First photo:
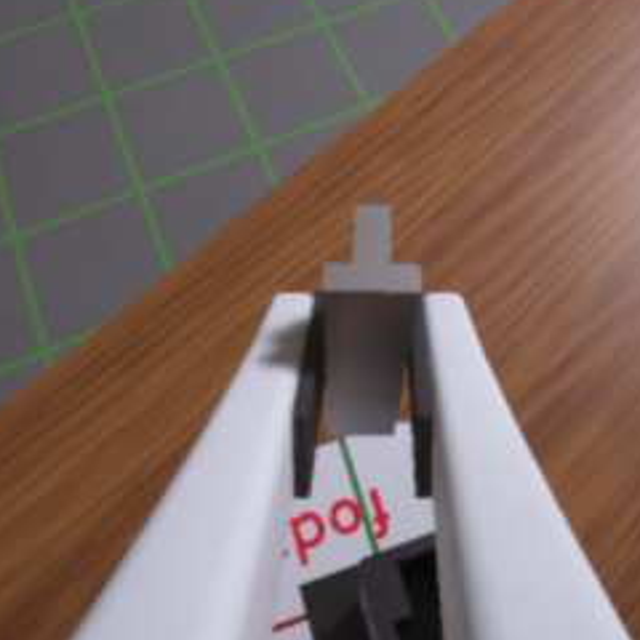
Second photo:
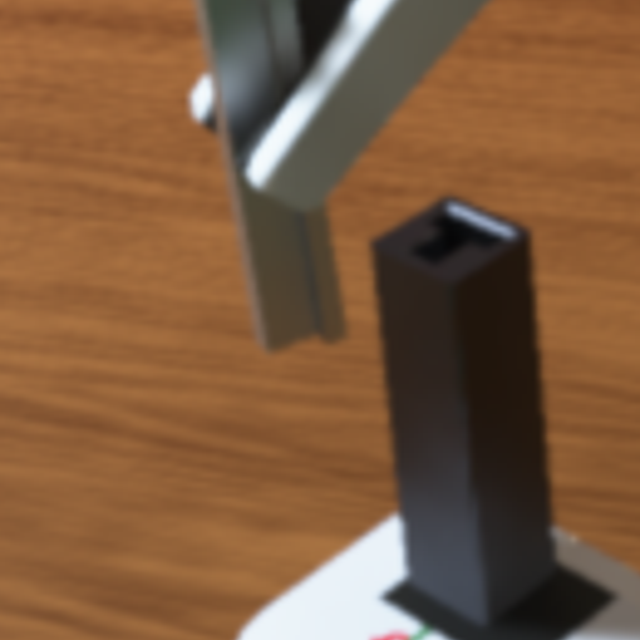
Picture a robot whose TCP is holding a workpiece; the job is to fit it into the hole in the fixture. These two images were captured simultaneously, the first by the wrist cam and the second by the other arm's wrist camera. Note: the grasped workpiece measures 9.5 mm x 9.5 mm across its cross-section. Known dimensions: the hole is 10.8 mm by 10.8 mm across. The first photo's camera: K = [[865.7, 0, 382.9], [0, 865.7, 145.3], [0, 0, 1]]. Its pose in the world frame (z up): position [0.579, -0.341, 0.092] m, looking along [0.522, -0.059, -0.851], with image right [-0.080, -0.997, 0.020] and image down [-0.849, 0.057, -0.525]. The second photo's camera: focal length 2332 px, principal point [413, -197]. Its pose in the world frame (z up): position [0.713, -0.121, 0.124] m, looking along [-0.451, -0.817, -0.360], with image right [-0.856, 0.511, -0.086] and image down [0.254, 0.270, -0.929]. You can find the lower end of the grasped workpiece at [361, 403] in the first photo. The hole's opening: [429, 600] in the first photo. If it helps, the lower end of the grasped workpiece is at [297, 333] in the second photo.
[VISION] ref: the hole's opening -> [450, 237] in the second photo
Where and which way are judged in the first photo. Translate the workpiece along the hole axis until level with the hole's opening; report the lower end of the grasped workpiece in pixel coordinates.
[361, 404]
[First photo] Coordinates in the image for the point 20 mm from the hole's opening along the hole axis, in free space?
[441, 586]
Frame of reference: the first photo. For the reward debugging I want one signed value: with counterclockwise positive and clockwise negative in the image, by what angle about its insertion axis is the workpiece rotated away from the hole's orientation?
-19°
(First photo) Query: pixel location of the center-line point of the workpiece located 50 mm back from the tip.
[372, 247]
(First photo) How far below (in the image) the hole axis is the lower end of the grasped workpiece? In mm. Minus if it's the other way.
-25.7
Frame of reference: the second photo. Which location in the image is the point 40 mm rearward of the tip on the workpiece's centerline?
[246, 41]
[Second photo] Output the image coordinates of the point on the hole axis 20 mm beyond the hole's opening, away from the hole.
[437, 101]
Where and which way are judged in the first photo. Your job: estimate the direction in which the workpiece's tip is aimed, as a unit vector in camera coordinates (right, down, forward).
[-0.04, 0.56, 0.83]
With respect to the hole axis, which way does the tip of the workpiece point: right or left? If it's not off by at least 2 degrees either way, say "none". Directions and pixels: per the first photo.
none
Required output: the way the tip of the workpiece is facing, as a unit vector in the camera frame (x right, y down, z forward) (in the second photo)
[0.13, 0.93, 0.36]
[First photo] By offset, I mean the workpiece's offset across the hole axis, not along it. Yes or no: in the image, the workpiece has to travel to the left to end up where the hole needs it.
No
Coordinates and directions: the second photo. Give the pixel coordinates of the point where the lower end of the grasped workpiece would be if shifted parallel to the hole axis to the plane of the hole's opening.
[297, 336]
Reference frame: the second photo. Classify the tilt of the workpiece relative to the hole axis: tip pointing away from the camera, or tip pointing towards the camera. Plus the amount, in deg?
0 degrees
